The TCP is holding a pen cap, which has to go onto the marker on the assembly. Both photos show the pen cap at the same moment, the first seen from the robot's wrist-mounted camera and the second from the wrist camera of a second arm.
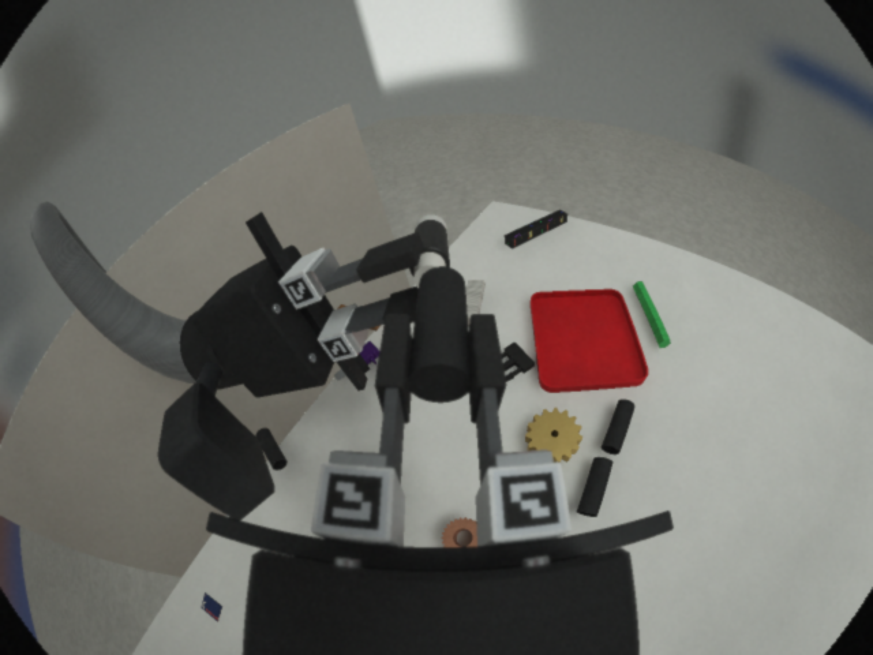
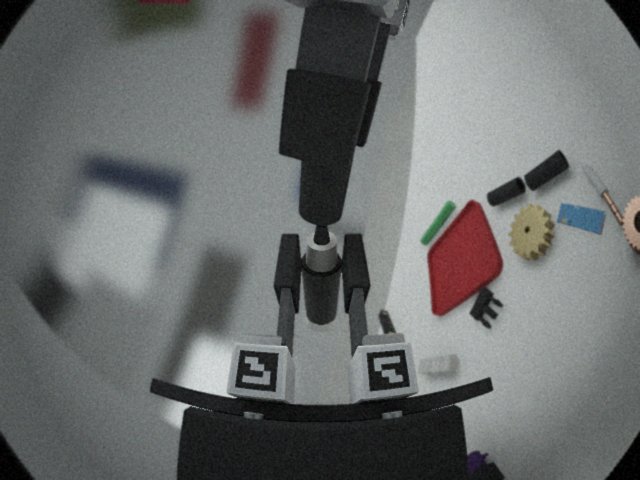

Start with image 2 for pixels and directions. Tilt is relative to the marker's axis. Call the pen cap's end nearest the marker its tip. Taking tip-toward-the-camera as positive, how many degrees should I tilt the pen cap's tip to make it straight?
4.2 degrees
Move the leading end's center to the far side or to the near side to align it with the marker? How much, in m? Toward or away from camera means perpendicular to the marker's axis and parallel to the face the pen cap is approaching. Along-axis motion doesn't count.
near side, 0.006 m
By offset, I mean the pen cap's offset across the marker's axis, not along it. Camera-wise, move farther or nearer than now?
Nearer
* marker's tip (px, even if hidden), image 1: (428, 288)
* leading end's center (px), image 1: (442, 285)
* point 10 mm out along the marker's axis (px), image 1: (428, 300)
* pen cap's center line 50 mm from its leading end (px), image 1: (439, 381)
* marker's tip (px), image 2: (321, 224)
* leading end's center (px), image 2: (320, 211)
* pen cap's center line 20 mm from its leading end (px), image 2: (325, 172)
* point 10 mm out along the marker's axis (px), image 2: (321, 204)
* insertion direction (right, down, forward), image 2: [0.00, 0.76, 0.65]
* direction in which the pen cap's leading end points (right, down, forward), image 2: [-0.10, 0.71, 0.70]
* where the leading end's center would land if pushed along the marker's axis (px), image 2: (320, 216)
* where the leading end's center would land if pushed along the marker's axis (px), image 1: (442, 282)
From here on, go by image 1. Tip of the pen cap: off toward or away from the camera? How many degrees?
Toward, 6.7°
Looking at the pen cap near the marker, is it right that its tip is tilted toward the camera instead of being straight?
Yes
